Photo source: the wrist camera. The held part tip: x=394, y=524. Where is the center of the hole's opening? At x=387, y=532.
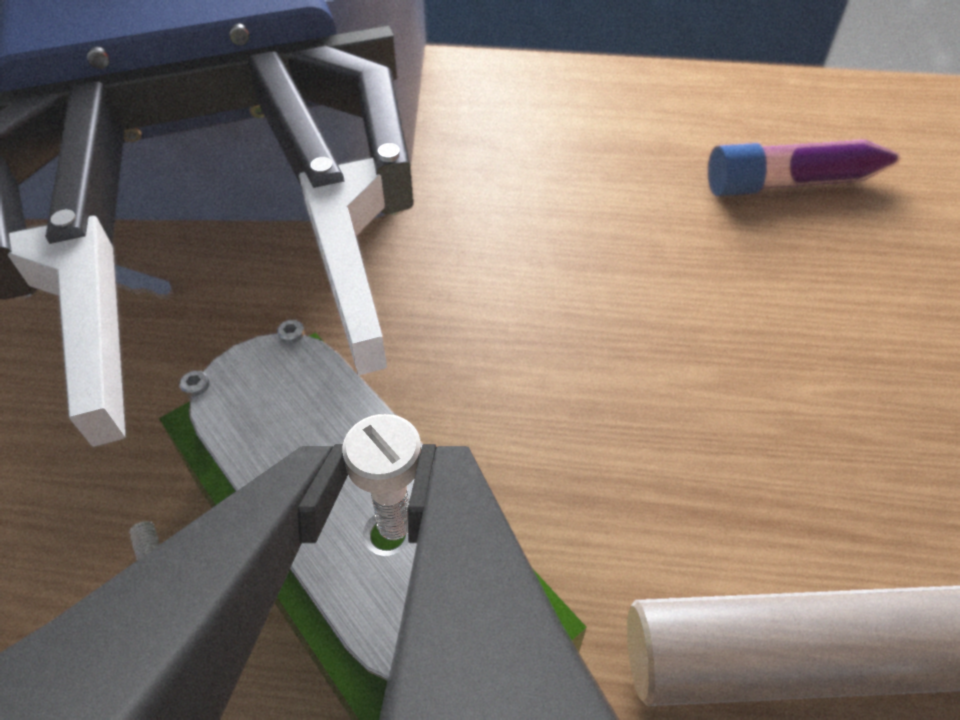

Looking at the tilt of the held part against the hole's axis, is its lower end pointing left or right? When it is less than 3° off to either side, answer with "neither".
neither
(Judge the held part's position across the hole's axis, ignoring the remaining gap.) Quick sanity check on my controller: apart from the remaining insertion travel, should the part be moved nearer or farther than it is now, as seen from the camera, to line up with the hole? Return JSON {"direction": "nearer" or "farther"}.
{"direction": "farther"}
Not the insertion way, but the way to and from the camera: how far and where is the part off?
6.0 mm too close to the camera
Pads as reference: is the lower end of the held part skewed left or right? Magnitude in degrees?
left, 1°
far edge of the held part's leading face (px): x=391, y=510
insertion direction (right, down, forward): [0.00, 0.64, 0.76]
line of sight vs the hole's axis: 28°
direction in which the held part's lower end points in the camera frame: [-0.01, 0.65, 0.76]
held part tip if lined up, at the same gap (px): x=380, y=496
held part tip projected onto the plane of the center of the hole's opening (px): x=401, y=559
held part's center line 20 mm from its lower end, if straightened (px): x=382, y=462
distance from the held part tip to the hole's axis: 6.1 mm
